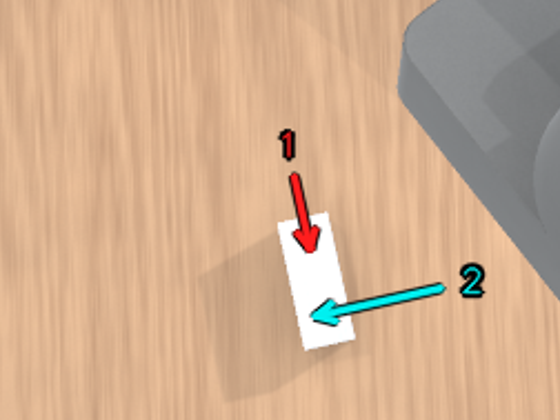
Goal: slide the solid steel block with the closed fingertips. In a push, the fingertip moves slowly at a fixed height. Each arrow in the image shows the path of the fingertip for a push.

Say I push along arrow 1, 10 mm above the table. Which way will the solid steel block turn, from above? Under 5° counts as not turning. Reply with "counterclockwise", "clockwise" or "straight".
straight
